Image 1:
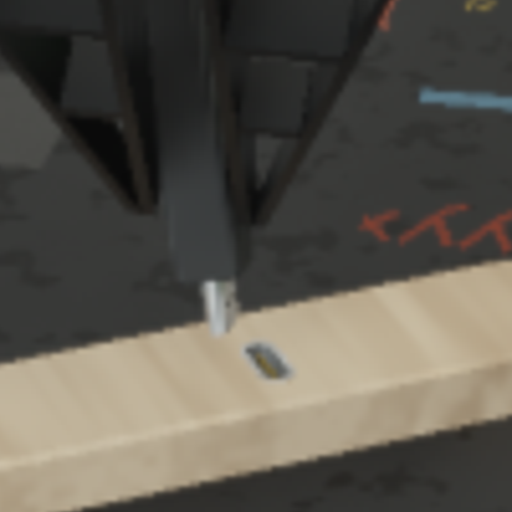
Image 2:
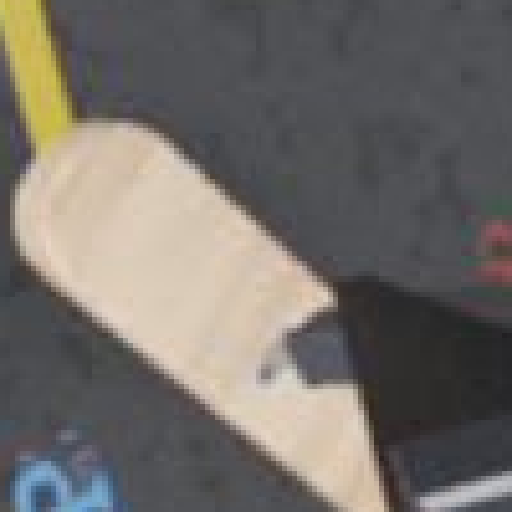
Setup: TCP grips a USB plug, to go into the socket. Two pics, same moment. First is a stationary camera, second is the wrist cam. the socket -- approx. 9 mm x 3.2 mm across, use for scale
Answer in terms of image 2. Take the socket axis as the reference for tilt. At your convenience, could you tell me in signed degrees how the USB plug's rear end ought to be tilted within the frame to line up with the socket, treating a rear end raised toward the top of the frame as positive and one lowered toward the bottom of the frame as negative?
-16°
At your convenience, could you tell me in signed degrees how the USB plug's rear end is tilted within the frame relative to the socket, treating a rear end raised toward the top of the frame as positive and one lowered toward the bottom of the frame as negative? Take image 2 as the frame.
+16°
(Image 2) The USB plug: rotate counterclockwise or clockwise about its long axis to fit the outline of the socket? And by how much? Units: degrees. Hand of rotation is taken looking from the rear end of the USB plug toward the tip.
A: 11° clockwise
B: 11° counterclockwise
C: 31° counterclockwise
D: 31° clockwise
C
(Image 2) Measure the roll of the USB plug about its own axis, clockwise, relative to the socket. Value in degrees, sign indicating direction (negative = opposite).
+31
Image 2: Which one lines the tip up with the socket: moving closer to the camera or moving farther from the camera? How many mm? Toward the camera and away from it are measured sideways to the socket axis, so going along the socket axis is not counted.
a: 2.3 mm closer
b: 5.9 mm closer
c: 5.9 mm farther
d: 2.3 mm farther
c
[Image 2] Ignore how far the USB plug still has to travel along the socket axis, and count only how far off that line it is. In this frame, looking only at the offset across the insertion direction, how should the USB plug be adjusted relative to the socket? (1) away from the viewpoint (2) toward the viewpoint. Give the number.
1
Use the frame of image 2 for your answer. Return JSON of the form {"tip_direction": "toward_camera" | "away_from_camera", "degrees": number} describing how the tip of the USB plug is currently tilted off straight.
{"tip_direction": "toward_camera", "degrees": 3}
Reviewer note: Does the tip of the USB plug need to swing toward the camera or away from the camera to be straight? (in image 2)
The tip needs to swing 3° away from the camera.
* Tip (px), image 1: (224, 326)
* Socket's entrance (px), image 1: (267, 361)
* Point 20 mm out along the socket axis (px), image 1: (264, 217)
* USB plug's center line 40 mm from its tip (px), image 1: (173, 6)
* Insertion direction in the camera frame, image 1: [0.05, 0.90, 0.43]
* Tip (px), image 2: (277, 350)
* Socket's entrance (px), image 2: (277, 356)
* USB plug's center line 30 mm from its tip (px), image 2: (454, 333)
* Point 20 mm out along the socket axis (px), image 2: (370, 384)
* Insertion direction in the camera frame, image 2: [-0.49, -0.15, 0.86]
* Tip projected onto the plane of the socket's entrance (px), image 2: (248, 341)
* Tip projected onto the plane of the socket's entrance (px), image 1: (226, 375)
